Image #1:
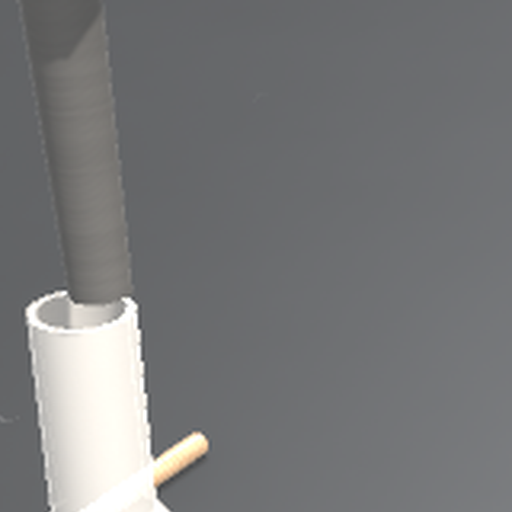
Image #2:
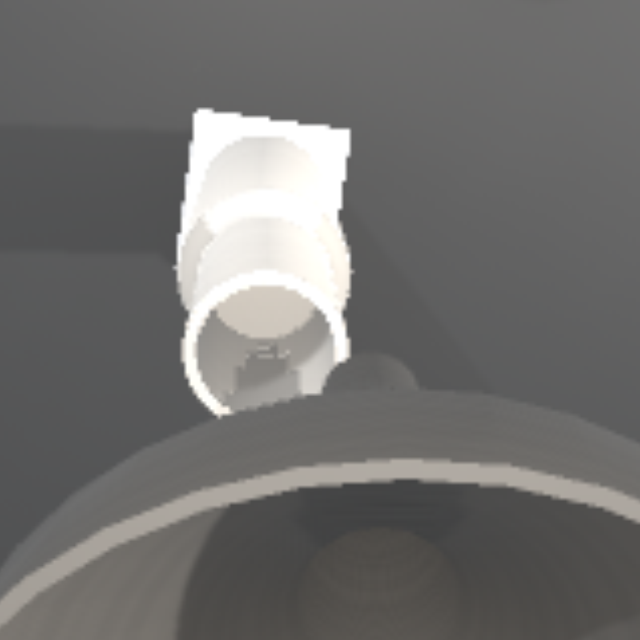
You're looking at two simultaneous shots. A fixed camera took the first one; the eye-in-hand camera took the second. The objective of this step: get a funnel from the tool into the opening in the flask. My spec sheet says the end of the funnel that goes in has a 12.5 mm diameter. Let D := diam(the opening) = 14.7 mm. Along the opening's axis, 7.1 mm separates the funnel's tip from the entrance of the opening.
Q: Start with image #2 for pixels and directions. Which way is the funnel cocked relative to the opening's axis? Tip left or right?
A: Right

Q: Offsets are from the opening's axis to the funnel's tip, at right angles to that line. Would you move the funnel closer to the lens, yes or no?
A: Yes

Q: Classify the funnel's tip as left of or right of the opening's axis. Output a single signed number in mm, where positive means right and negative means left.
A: 9.9

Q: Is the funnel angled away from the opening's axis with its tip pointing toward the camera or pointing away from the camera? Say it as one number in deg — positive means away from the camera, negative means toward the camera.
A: 1.3

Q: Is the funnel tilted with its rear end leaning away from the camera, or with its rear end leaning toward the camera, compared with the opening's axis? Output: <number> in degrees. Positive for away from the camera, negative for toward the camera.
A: -1.3

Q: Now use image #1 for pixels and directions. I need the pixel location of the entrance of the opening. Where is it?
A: x=81, y=310

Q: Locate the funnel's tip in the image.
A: x=100, y=294

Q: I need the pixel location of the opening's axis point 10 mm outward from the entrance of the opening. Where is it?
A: x=75, y=253

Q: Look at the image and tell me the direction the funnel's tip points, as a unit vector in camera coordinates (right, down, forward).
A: [0.04, 0.89, 0.45]

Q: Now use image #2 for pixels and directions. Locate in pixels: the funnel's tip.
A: x=370, y=399

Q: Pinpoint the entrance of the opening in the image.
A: x=265, y=352

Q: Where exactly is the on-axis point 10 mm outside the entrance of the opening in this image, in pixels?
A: x=266, y=378

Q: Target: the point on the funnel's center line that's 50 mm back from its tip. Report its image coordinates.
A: x=379, y=603

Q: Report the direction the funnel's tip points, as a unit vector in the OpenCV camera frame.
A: [0.06, -0.04, 1.00]

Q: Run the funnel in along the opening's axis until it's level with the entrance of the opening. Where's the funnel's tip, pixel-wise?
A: x=364, y=380

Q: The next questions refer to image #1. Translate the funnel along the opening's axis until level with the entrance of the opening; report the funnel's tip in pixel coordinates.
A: x=105, y=334
